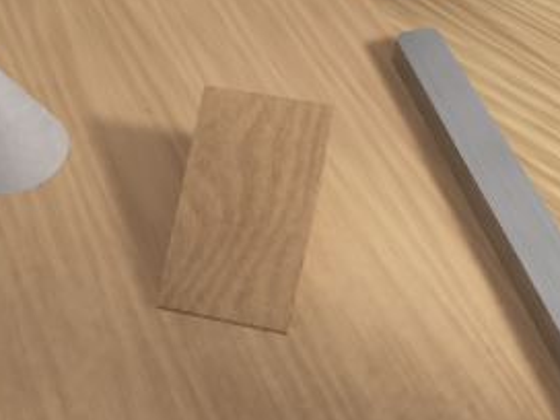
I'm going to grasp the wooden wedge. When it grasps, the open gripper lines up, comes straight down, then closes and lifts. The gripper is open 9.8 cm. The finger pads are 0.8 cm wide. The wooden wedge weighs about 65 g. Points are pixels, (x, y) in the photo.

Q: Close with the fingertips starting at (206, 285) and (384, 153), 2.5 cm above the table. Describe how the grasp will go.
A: It slips out of the fingers as they lift.
